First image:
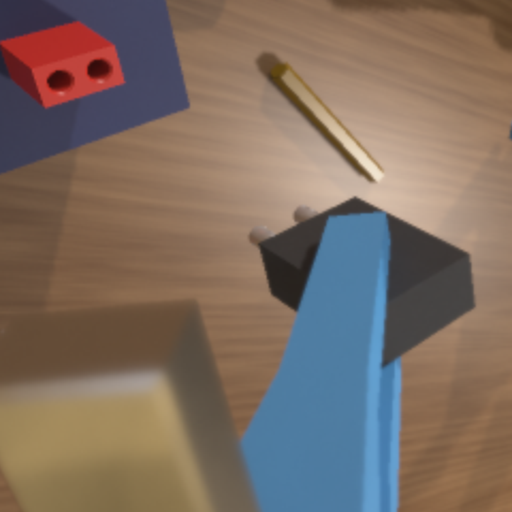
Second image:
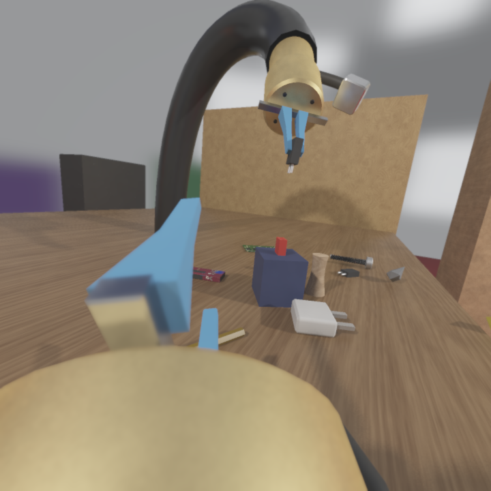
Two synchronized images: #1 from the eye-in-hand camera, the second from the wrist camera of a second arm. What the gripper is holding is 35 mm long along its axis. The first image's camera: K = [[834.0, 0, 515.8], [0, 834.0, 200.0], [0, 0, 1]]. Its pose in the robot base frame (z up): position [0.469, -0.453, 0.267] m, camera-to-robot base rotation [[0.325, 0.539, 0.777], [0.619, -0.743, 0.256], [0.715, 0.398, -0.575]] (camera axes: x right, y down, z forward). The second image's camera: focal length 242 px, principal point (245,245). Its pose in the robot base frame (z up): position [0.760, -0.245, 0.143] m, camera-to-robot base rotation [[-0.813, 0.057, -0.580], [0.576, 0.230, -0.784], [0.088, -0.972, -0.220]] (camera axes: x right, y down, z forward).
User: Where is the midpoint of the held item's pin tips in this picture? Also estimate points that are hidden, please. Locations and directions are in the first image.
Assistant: (280,224)

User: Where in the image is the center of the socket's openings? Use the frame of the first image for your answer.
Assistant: (80,76)

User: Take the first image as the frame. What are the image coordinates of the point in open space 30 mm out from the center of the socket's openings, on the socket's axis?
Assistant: (146,126)

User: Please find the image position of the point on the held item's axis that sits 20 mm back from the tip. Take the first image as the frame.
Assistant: (357,269)

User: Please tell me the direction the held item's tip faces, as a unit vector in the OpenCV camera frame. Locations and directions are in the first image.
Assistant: [-0.72, -0.30, 0.62]

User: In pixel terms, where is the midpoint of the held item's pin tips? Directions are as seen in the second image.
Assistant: (289,172)

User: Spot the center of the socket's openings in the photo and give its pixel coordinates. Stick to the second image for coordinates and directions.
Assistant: (281,238)

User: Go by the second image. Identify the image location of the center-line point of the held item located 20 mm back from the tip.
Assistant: (294,154)

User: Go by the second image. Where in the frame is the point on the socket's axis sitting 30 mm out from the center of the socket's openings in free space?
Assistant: (284,213)

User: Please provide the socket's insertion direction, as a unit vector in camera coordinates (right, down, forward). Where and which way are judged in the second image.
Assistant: [-0.09, 0.97, 0.22]

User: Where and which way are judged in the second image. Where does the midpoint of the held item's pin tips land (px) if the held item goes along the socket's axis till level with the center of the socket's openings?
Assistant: (281,238)

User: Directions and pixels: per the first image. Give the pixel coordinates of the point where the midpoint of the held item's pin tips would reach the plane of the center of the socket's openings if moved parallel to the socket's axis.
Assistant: (83,76)

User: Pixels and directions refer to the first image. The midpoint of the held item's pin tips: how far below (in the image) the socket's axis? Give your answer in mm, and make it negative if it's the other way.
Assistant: 0.4

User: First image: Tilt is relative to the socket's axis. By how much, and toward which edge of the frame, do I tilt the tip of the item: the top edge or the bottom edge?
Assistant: 6° toward the top edge

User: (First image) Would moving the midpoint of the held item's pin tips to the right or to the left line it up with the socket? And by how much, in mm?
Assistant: 0.6 mm left

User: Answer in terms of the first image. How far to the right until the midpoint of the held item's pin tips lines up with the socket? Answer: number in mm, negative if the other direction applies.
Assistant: -0.6

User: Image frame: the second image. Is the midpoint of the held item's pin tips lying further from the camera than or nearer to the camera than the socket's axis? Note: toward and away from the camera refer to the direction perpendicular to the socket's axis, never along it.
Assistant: nearer
